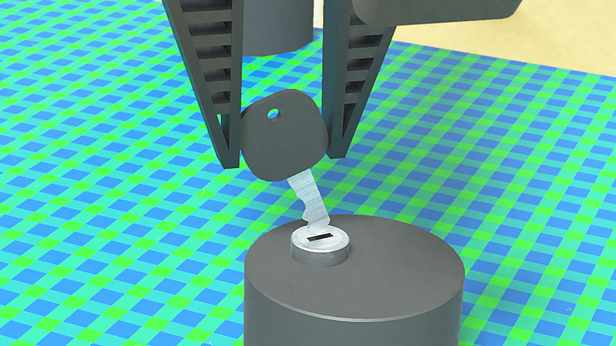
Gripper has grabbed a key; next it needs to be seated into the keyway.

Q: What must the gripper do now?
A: Swing the key's rear end 20.8° to the right and 5.4° away from the viewer, pivoting on its lower end. Twist it 10.6° anticlockwise, as seen from its rear end. Then guide it straight in.
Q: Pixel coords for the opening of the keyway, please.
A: [320, 237]
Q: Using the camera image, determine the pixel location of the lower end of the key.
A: [321, 231]
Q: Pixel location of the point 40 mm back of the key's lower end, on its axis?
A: [276, 123]
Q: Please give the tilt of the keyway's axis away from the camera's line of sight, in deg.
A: 62.5°
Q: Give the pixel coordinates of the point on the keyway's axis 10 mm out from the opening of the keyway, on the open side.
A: [321, 208]
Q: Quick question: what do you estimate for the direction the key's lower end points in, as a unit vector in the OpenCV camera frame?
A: [0.33, 0.82, 0.47]
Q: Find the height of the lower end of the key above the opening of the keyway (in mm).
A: 2 mm
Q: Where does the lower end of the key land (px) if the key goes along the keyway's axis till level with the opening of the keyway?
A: [320, 237]
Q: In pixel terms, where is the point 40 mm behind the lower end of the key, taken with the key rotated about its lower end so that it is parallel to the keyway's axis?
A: [325, 111]
